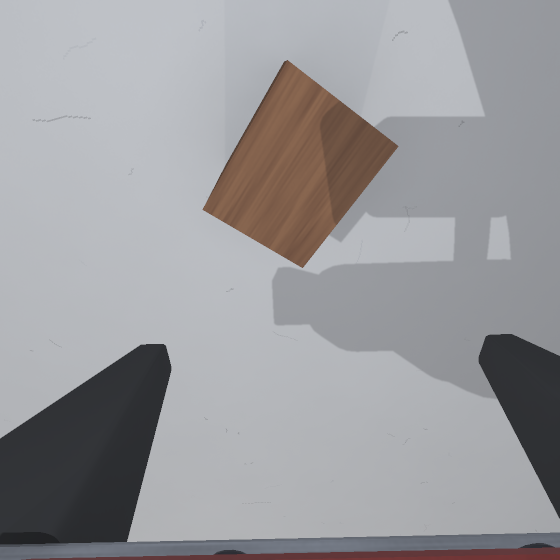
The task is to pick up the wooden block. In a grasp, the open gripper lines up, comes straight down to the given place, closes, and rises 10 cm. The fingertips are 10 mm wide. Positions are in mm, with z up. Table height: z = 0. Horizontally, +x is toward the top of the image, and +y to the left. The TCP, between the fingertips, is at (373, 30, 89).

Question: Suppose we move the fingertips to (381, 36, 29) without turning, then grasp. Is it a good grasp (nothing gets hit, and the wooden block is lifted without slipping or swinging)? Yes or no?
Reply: No

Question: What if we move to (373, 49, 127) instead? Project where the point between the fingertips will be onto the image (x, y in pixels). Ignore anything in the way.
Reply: (240, 502)

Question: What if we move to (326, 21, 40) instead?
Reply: (325, 354)

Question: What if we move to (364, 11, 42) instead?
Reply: (359, 284)

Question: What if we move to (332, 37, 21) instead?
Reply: (289, 318)

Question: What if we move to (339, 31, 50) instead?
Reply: (306, 348)

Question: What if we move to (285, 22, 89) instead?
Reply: (330, 521)

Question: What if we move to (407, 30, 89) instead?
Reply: (334, 228)

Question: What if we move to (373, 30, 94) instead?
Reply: (326, 364)
